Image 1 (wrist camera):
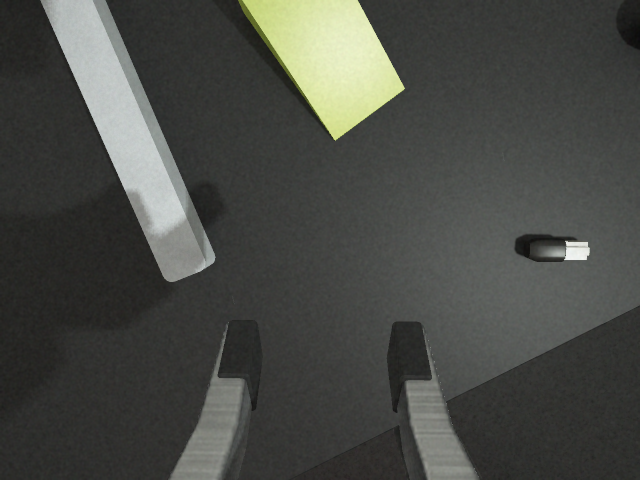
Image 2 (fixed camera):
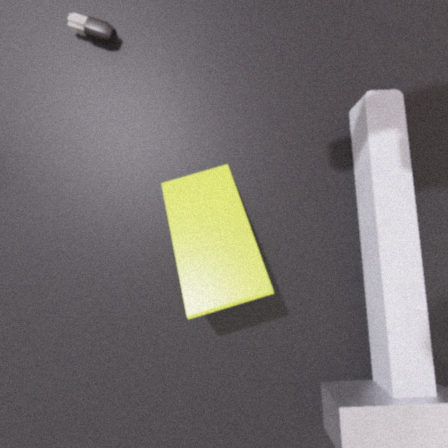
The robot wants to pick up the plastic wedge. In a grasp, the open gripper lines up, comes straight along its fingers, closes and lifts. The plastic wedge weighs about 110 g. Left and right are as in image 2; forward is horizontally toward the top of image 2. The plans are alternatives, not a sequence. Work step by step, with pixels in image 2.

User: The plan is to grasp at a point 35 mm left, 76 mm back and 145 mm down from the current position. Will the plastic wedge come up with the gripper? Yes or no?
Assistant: Open fingertips: (199, 158) and (247, 175)
Their height above the table: 12 mm
Way in: clear.
Between the pads: nothing. They close 4 mm short of it.
Answer: No

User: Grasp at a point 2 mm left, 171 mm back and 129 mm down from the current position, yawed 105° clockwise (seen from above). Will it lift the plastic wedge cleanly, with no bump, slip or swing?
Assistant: Open fingertips: (256, 324) and (289, 274)
Their height above the table: 27 mm
Way in: clear.
The fingers overlap it by 1 mm from their tips.
They only catch its edge, so the first finger pushes it aside.
Answer: No
